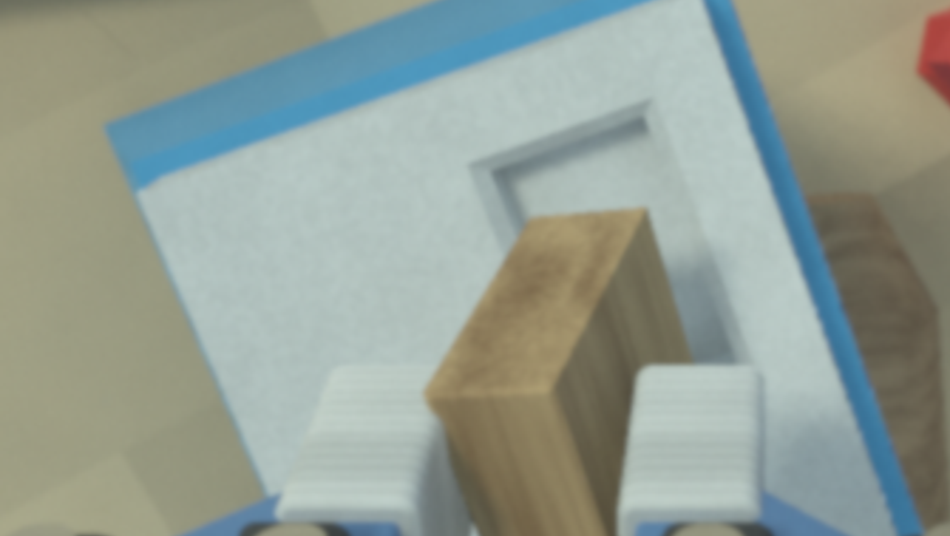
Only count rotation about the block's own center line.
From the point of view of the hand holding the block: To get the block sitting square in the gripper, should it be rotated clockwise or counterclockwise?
Clockwise
